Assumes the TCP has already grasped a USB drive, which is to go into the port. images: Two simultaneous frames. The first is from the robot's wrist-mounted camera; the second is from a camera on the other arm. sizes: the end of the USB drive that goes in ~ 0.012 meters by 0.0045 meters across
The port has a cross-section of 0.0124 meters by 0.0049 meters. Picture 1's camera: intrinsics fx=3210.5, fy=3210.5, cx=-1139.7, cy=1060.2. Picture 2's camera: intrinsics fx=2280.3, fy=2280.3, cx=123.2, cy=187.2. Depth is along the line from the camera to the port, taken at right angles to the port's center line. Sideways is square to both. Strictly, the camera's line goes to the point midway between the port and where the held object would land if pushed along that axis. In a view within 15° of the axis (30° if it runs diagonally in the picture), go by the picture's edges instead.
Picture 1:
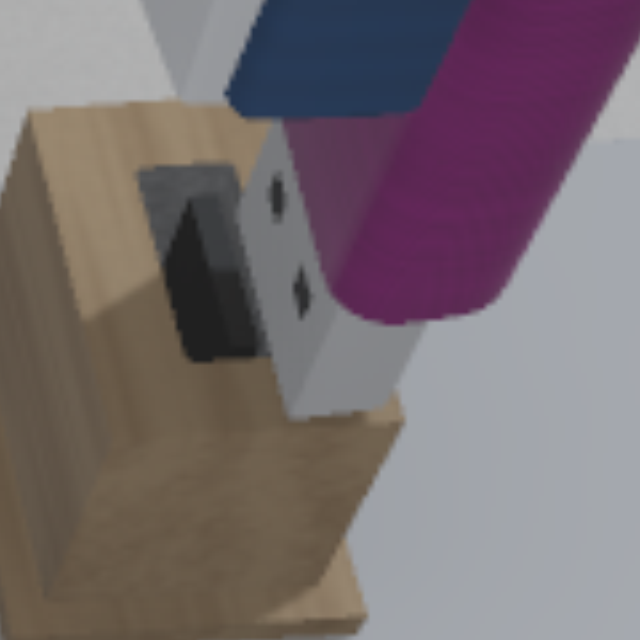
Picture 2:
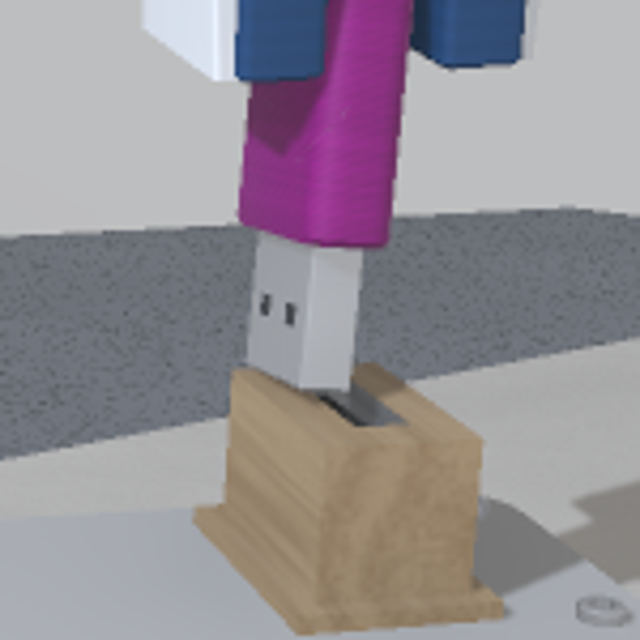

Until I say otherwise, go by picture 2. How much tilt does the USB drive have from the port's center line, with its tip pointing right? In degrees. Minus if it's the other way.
-2
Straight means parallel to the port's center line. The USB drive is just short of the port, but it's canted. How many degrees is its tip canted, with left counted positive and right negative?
+2°
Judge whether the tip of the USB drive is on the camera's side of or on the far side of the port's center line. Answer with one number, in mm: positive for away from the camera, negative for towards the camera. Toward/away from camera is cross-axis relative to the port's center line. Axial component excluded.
2
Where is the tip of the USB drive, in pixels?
(296, 378)
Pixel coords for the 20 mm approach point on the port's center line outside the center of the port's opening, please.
(370, 164)
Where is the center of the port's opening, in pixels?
(352, 402)
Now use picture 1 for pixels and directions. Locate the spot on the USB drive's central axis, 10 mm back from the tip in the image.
(366, 181)
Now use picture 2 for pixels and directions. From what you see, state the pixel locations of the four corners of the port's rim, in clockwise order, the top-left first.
(297, 381), (350, 379), (411, 424), (355, 427)
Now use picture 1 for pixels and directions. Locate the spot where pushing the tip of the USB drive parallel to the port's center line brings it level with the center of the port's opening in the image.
(302, 322)
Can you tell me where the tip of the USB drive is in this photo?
(308, 309)
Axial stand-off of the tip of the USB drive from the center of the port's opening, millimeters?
1 mm
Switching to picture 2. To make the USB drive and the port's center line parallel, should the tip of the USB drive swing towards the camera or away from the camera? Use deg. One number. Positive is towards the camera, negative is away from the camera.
-8
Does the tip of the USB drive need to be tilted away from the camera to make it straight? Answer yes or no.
yes
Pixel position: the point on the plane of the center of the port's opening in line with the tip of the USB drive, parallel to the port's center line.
(295, 389)
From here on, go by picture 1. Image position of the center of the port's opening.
(210, 260)
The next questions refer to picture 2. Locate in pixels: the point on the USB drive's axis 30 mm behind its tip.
(331, 19)
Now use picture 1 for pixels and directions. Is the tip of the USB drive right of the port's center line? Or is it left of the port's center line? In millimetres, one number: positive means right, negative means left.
5
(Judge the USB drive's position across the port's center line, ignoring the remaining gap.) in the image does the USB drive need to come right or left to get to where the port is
left
